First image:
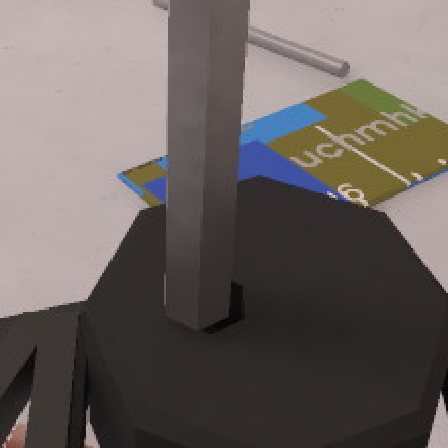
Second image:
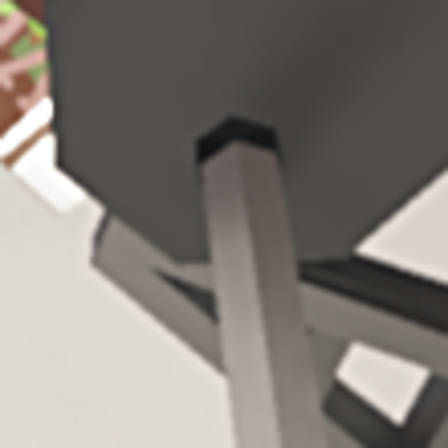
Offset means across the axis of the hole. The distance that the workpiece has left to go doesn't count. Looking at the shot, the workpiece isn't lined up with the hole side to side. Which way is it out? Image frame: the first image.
Left
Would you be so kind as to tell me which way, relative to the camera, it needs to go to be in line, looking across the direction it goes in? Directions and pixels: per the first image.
Away from the camera
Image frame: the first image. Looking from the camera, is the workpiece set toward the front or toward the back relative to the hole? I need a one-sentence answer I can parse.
It is set toward the front.
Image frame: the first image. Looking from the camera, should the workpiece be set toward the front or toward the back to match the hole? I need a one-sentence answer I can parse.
It should be set toward the back.
